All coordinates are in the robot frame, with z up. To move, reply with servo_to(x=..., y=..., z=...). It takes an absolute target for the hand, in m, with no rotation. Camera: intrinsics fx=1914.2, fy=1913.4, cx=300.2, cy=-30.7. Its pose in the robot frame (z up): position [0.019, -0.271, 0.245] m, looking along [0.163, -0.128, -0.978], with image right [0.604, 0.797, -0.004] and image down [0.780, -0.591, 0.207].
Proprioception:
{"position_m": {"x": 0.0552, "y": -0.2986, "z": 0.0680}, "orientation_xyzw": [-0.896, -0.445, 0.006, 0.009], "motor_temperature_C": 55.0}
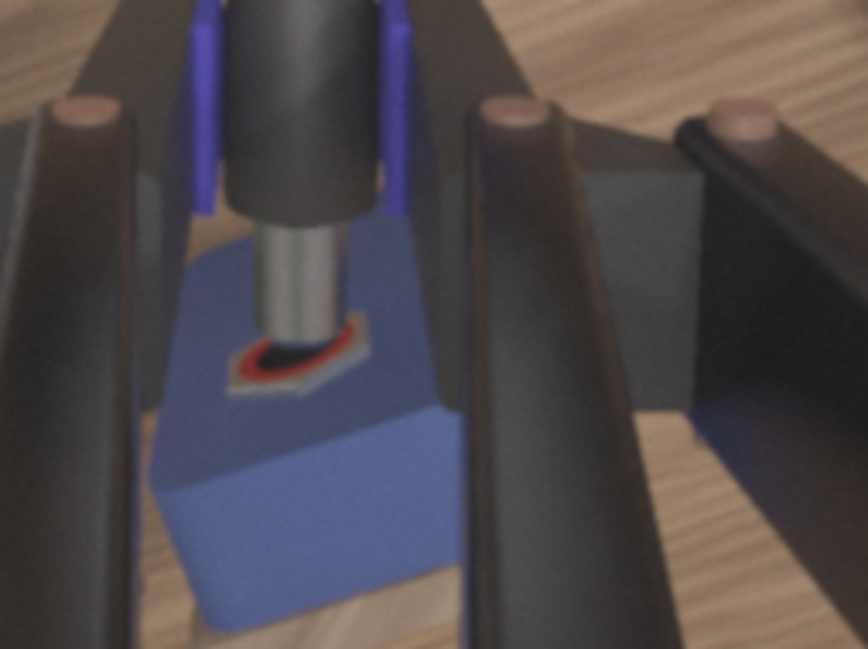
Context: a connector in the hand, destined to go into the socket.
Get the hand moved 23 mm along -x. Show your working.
Now at {"x": 0.0552, "y": -0.2986, "z": 0.0680}
Move by {"x": -0.0230, "y": 0.0000, "z": 0.0000}
x: 0.0552 - 0.0230 = 0.0322
y: -0.2986 + 0.0000 = -0.2986
z: 0.0680 + 0.0000 = 0.0680
Answer: servo_to(x=0.0322, y=-0.2986, z=0.0680)
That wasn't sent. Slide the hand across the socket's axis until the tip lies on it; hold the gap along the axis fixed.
servo_to(x=0.0540, y=-0.3023, z=0.0481)
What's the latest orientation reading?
[-0.896, -0.445, 0.006, 0.009]
